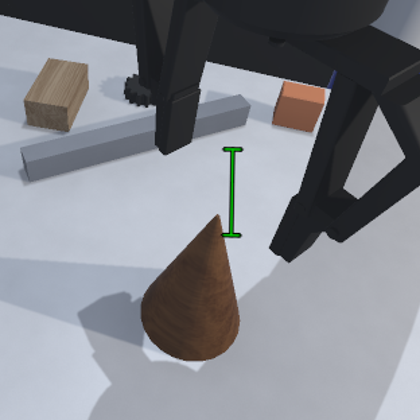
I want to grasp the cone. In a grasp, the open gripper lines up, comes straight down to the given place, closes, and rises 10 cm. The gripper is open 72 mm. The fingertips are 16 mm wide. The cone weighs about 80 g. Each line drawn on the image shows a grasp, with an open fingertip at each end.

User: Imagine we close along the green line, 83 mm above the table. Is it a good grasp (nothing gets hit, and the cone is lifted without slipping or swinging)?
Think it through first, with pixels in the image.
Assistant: Open fingertips: (231, 235) and (232, 149)
Way in: a finger hits the cone at (220, 220).
Answer: No.
